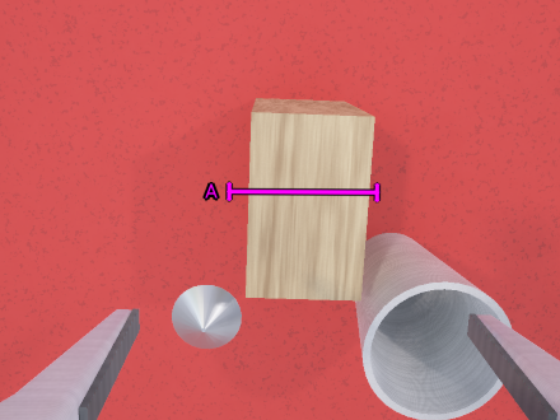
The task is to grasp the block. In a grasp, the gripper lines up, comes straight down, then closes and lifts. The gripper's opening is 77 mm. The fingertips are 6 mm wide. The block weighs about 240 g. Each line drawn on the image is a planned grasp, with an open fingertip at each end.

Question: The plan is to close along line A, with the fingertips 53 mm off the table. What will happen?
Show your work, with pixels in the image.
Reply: Open fingertips: (229, 191) and (377, 192)
Way in: clear.
The fingers overlap it by 28 mm from their tips.
Width at the pads: 55 mm
Once gripped, the pads press on it head-on.
Weight: about 240 g
Center of mass: (301, 186), 1 mm horizontally from the middle of where it's gripped
The pads can hold that.
Answer: It's held firmly, and lifts cleanly.
